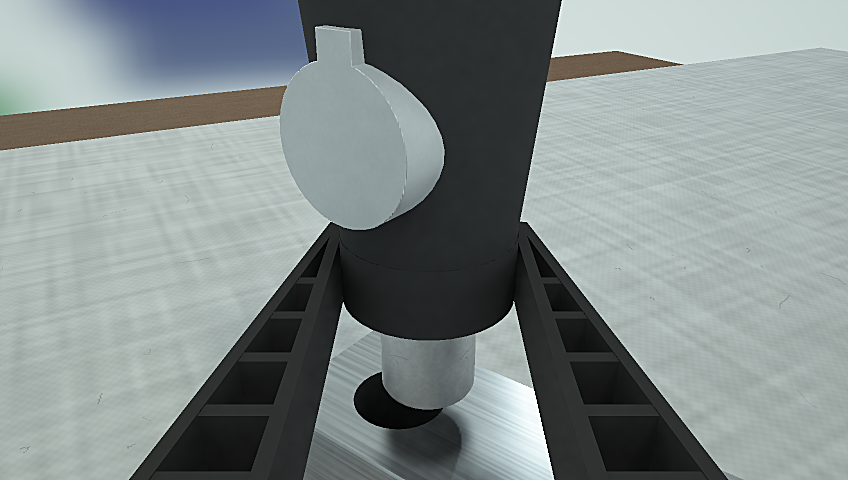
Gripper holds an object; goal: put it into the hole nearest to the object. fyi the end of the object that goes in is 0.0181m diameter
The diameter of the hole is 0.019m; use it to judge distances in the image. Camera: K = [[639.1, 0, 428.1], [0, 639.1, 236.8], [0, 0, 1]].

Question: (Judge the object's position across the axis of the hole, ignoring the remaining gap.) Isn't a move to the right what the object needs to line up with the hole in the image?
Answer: No
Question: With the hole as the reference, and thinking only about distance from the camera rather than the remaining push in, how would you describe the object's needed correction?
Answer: Further from the camera
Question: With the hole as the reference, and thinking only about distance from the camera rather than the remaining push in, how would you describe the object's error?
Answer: Closer to the camera than the target
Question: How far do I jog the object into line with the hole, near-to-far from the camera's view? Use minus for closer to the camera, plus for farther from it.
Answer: +3 mm
